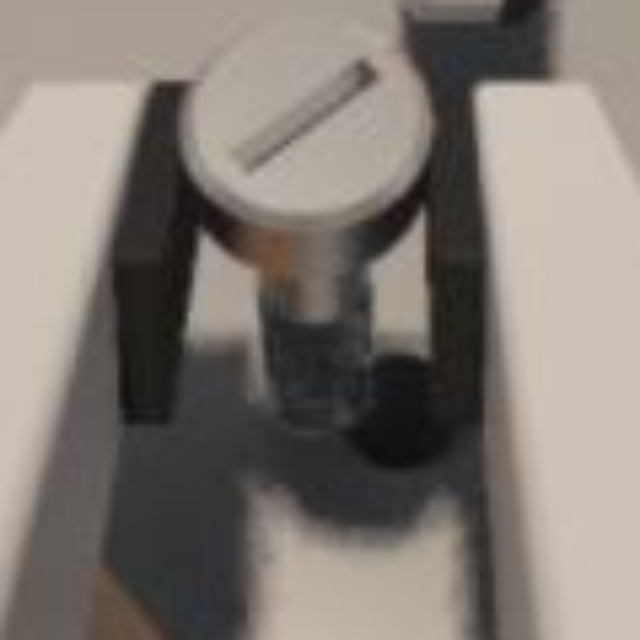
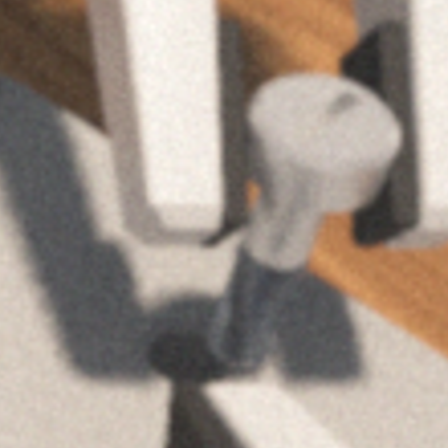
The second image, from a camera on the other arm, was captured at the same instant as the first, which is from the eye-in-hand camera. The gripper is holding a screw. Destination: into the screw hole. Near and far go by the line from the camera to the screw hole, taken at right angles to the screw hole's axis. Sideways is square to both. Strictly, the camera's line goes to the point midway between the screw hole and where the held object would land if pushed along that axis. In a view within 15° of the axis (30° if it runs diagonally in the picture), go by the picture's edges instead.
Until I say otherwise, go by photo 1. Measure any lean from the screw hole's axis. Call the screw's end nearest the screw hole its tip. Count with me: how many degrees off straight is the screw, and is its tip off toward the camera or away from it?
2 degrees, toward the camera.

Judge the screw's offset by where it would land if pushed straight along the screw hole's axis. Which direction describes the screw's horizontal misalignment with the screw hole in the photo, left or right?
Left

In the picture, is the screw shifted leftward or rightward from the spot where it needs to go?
It's shifted leftward.
